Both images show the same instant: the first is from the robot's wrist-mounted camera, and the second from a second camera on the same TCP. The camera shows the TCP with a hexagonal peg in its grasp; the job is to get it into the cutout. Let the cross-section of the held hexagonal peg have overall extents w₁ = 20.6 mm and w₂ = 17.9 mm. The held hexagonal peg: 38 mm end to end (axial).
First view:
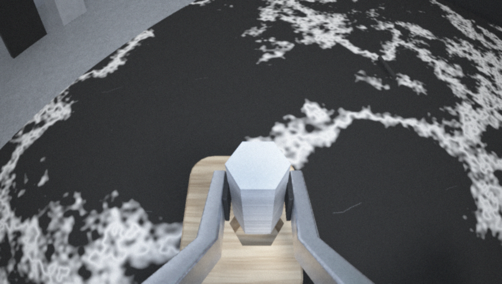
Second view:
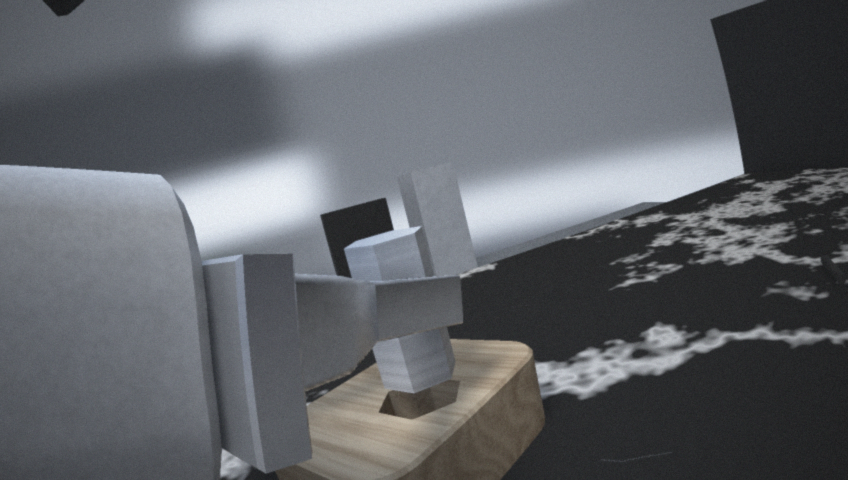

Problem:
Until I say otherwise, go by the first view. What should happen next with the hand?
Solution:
Move the hexagonal peg 2.0 mm to the near side. Then guide it straight in.
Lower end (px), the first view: (257, 214)
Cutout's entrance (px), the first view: (256, 223)
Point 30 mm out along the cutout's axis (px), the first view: (256, 190)
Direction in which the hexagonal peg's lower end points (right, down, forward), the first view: [0.00, 0.63, 0.78]
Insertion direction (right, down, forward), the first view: [0.00, 0.63, 0.78]
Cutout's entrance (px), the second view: (420, 396)
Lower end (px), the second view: (420, 375)
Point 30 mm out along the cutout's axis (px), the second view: (390, 291)
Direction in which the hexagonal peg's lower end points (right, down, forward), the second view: [0.24, 0.96, 0.14]
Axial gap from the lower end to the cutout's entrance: 5.6 mm
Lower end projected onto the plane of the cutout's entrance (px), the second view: (426, 393)
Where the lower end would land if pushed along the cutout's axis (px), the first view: (257, 219)
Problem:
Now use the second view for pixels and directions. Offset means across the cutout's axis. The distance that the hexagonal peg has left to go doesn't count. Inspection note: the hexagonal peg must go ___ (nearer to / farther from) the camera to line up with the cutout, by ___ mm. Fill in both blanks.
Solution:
Nearer to, 1.0 mm
